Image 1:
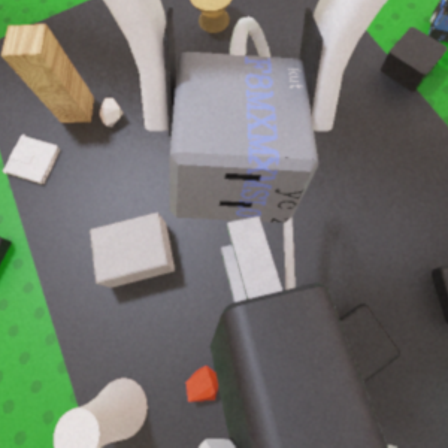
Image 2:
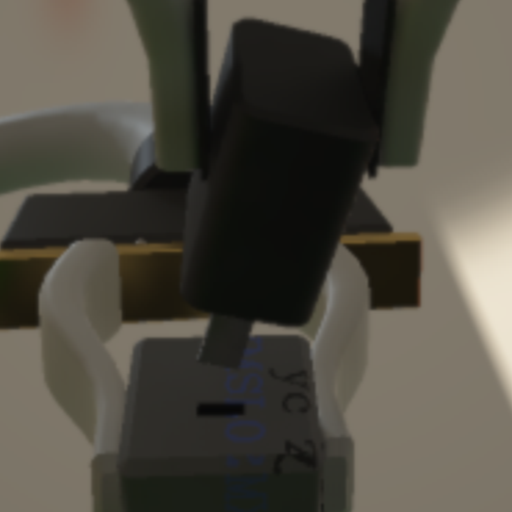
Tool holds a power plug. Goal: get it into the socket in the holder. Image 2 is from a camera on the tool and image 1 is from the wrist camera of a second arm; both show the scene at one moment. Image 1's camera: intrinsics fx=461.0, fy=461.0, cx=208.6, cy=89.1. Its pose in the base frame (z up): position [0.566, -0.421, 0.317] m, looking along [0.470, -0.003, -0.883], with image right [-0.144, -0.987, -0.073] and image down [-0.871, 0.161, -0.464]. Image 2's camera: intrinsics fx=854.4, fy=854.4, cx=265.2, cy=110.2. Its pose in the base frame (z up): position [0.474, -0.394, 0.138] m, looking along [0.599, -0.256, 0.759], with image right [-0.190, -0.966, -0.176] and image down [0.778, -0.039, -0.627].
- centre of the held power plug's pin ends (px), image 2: (218, 335)
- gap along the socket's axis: 9.4 mm

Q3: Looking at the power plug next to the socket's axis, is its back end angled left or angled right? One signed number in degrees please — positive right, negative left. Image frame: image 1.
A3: 14
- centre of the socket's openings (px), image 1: (239, 191)
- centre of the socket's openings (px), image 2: (221, 379)
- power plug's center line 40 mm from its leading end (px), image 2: (286, 116)

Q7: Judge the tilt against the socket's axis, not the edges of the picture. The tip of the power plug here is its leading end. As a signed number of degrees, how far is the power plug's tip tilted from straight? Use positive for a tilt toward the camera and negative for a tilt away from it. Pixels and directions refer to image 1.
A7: +2°

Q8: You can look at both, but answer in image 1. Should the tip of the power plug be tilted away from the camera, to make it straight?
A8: Yes
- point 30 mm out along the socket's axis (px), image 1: (242, 344)
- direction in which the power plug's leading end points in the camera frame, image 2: [-0.26, 0.86, 0.43]
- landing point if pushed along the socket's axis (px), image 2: (219, 379)
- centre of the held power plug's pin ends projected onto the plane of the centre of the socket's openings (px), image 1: (237, 191)
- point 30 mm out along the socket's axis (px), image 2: (217, 226)

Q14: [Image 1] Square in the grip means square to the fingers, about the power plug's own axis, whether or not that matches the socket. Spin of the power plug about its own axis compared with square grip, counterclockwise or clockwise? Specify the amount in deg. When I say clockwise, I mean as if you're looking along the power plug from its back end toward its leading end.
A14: 0°
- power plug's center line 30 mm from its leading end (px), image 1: (286, 402)
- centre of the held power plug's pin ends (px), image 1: (238, 232)
